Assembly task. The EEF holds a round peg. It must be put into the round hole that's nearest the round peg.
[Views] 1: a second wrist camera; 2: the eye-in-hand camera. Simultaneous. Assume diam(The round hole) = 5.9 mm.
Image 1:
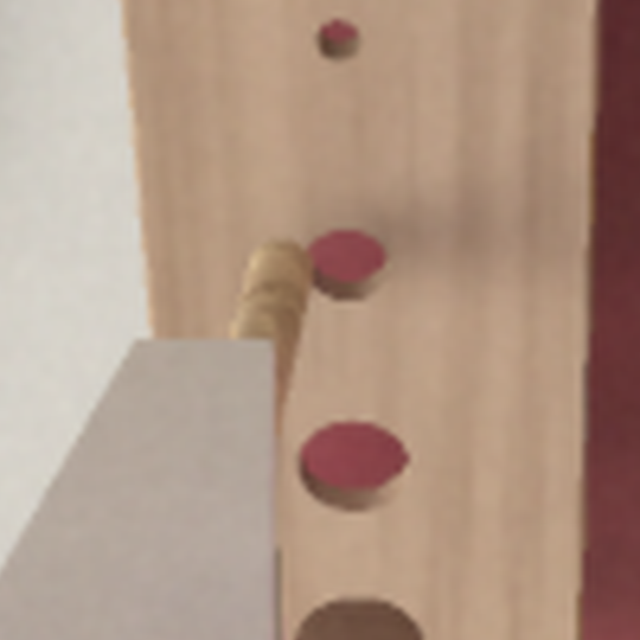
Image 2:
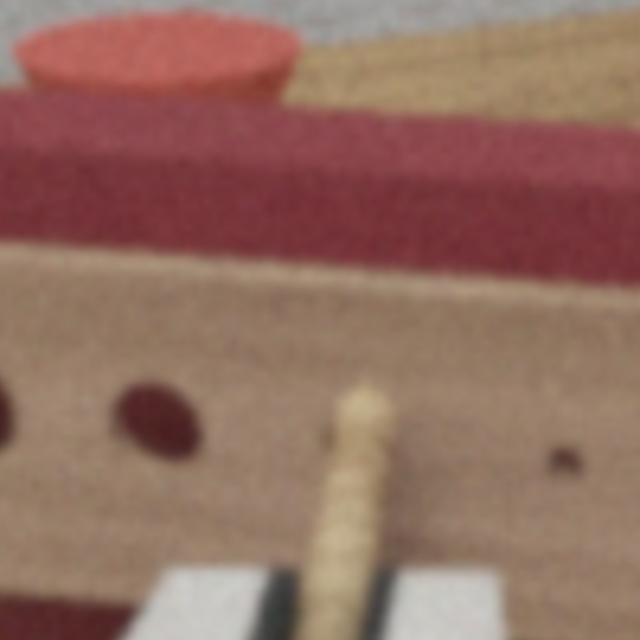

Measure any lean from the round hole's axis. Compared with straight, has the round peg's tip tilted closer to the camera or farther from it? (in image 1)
Farther from the camera.
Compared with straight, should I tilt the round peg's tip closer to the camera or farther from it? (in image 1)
Closer to the camera.
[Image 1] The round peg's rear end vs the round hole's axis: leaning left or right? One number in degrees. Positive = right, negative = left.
-2
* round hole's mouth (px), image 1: (346, 265)
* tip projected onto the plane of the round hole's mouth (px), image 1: (284, 244)
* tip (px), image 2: (365, 414)
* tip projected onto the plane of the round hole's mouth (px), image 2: (376, 399)
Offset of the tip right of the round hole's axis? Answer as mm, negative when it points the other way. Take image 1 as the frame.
-4.3
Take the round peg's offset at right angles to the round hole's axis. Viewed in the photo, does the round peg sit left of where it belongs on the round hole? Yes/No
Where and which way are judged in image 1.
Yes
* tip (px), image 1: (281, 269)
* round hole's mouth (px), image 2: (357, 446)
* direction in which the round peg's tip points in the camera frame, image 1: [0.03, -0.45, 0.89]
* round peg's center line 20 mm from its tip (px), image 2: (349, 516)
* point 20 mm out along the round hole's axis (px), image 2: (284, 549)
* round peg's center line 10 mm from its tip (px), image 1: (268, 325)
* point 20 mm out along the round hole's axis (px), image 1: (331, 439)
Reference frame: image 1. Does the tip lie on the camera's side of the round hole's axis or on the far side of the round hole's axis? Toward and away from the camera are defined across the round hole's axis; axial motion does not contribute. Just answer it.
camera's side
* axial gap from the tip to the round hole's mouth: 3.1 mm
